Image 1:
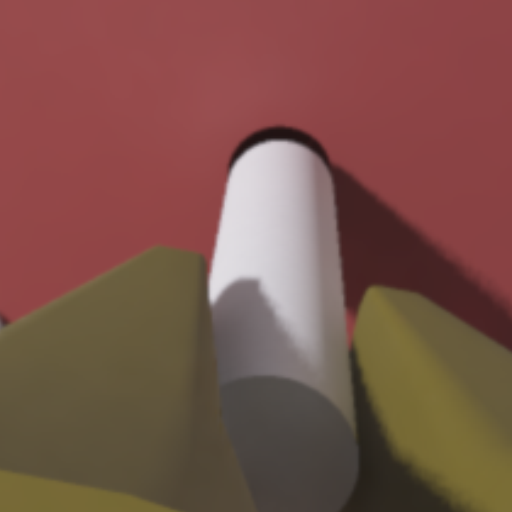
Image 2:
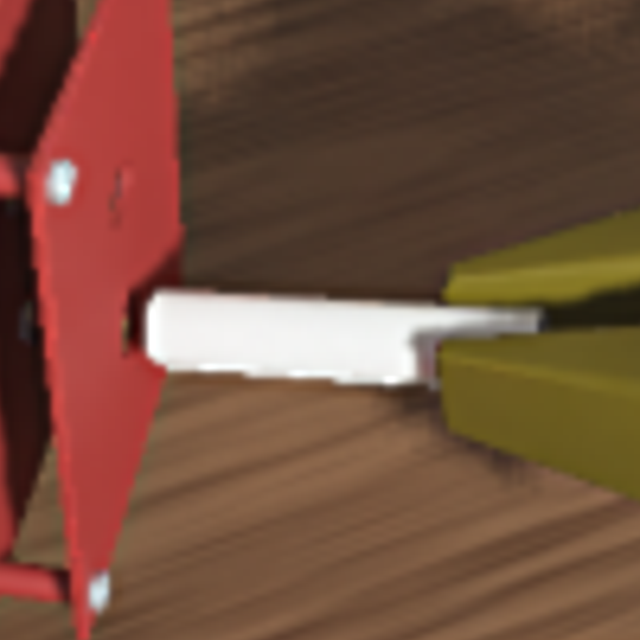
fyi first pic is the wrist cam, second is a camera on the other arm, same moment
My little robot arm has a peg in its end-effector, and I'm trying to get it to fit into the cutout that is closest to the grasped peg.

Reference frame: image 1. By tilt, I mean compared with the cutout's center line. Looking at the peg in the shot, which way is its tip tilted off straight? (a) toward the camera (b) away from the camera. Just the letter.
b
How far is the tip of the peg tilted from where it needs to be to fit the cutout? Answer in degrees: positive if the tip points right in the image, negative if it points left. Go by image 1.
+2°
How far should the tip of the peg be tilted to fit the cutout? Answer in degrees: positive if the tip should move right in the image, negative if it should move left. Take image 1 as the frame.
-2°
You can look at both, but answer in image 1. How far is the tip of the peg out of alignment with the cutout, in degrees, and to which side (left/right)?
2 degrees, right
